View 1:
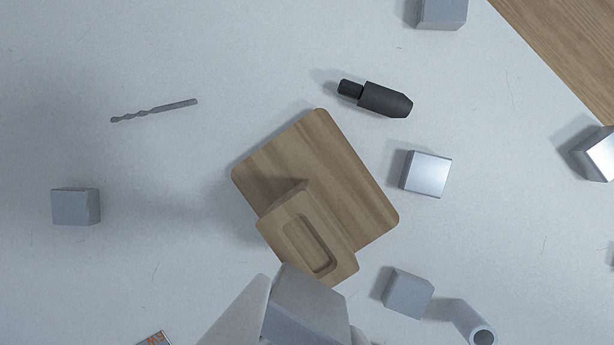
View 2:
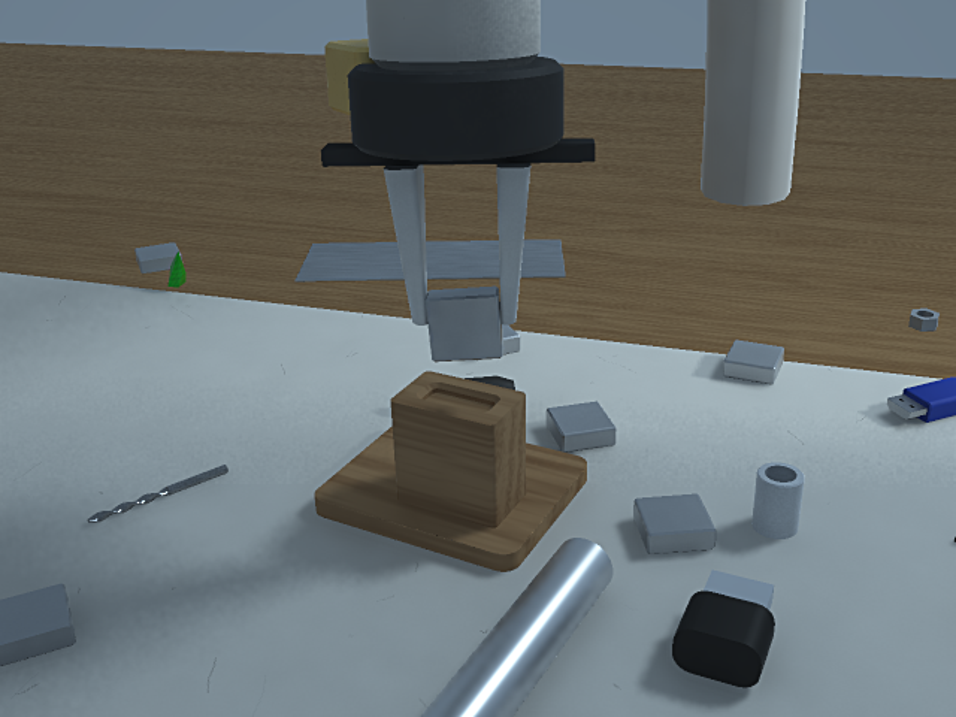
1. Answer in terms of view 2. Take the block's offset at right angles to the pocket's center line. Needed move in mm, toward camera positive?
-5.5 mm
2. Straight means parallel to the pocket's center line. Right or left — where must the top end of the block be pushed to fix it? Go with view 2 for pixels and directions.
It must be pushed to the right.
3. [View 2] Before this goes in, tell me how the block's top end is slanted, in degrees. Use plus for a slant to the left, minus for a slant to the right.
+3°
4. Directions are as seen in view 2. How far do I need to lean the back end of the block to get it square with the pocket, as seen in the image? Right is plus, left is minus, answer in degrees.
3°
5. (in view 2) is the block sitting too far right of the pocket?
yes
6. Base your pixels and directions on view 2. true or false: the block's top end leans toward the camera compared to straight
false
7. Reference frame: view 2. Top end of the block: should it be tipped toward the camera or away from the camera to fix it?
toward
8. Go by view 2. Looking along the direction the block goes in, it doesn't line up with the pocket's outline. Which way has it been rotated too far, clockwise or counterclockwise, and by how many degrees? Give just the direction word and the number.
counterclockwise 25
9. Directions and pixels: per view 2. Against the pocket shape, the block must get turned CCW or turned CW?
CW
